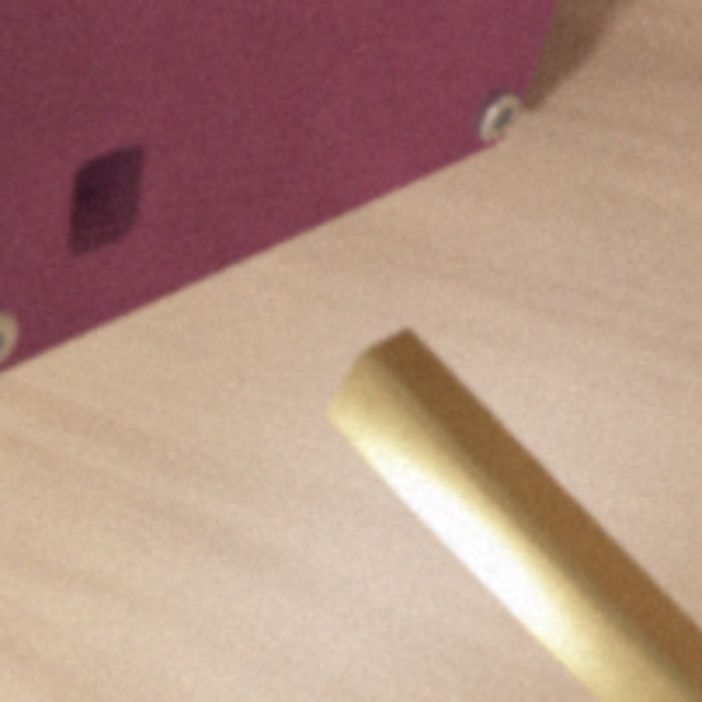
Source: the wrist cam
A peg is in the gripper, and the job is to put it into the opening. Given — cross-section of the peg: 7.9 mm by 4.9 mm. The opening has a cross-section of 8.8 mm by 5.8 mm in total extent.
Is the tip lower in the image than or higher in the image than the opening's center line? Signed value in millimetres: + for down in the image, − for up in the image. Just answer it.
-1.8
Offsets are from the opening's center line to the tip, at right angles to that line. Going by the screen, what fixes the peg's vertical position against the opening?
Bring it lower
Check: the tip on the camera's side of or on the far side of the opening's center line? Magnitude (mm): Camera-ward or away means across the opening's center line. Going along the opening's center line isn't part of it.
camera's side, 3.2 mm
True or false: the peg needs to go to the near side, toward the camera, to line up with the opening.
False
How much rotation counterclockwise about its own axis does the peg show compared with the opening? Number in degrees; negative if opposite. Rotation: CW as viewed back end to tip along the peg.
0
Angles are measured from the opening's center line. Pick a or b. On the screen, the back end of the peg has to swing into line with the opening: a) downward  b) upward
b
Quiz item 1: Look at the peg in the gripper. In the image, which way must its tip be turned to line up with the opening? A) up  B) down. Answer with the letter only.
B
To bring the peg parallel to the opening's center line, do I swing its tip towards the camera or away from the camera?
away
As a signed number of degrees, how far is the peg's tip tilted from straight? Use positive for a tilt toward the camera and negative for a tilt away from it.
+6°
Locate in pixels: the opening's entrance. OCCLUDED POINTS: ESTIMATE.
(106, 200)
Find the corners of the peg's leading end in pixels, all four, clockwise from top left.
(358, 351), (414, 322), (375, 391), (321, 421)
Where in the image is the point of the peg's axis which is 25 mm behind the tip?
(629, 644)
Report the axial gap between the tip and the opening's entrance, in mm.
24.1 mm
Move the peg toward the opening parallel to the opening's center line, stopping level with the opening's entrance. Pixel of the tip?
(101, 164)
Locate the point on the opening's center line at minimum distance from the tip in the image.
(365, 404)
